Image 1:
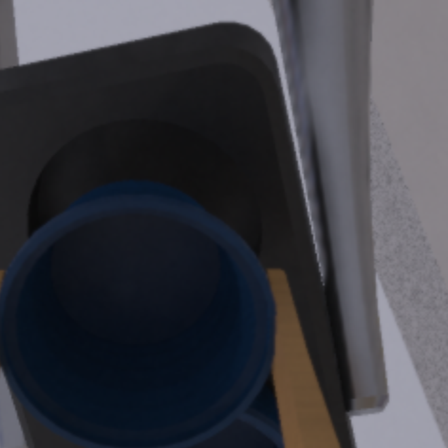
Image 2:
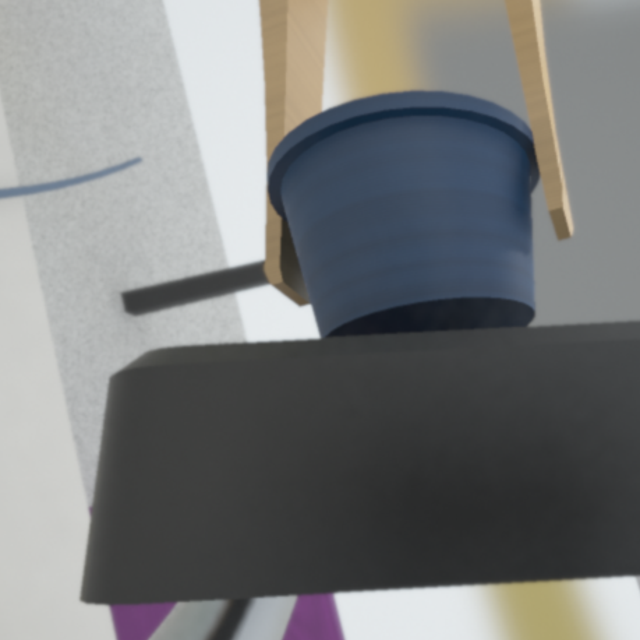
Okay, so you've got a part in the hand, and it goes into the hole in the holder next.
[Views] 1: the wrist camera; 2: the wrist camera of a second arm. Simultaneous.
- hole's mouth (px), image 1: [143, 231]
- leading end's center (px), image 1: [135, 265]
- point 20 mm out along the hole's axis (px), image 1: [126, 291]
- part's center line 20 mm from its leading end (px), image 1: [135, 328]
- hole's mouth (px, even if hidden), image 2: [421, 383]
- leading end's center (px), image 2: [431, 333]
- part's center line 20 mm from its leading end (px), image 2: [409, 188]
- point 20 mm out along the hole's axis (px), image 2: [418, 224]
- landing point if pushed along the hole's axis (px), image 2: [432, 386]
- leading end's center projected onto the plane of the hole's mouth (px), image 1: [140, 247]

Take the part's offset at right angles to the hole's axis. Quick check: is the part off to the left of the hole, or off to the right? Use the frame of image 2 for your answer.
It's off to the right.

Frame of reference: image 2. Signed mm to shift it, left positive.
1.3 mm

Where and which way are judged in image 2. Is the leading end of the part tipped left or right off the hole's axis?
right

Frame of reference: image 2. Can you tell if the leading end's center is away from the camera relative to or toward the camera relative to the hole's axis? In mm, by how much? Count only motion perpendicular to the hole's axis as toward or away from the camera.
away, 2.2 mm

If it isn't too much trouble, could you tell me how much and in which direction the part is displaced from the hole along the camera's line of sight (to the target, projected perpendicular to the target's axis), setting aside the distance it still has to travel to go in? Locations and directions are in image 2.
2.2 mm away from the camera
